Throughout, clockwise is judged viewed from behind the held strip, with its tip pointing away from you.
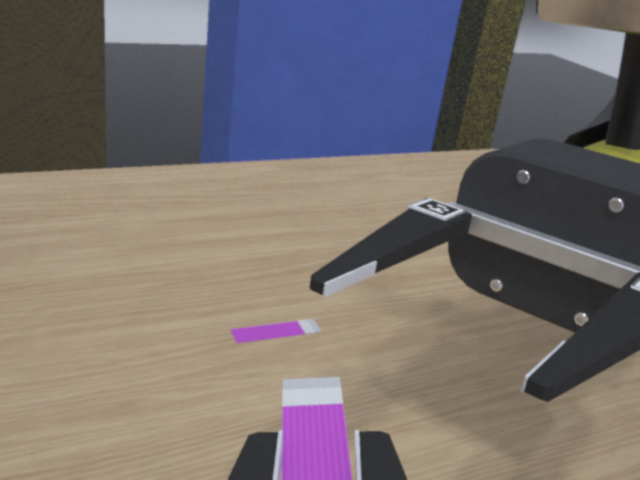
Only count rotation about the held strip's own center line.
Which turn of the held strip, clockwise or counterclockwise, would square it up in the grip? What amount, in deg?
0 degrees

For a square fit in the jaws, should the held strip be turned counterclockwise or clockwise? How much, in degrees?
0 degrees
